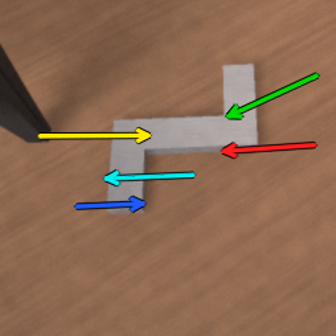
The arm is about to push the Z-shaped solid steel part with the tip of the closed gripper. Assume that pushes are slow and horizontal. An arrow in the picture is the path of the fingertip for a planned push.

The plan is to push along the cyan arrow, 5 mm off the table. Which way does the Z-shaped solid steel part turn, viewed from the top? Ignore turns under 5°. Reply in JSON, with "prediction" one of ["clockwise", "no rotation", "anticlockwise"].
{"prediction": "clockwise"}
